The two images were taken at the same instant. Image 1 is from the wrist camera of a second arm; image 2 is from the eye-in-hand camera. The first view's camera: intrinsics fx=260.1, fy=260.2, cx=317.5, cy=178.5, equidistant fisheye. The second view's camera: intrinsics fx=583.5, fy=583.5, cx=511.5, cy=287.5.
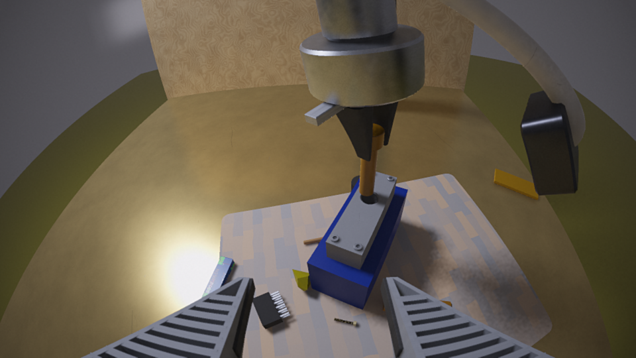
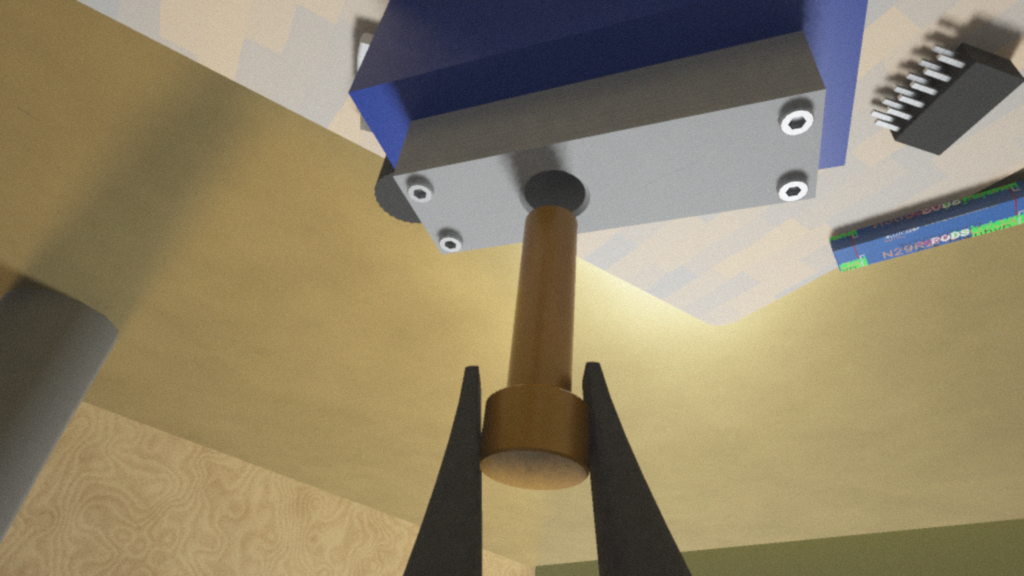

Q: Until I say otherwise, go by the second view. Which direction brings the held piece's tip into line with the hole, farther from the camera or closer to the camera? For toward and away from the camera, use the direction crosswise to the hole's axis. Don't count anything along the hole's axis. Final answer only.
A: Closer

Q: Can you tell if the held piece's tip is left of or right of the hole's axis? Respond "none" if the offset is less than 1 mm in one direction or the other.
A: none
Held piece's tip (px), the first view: (366, 192)
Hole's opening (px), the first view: (369, 197)
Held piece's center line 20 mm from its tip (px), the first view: (367, 175)
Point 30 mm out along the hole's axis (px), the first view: (372, 172)
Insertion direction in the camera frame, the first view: [0.06, 0.76, 0.65]
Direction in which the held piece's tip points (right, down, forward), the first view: [0.06, 0.76, 0.65]
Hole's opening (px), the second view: (554, 196)
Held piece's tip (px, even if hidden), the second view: (551, 218)
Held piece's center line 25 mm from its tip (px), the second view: (545, 296)
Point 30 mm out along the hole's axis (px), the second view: (547, 290)
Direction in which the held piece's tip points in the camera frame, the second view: [0.09, -0.79, 0.60]
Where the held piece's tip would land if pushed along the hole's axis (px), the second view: (552, 210)
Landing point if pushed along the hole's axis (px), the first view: (366, 194)
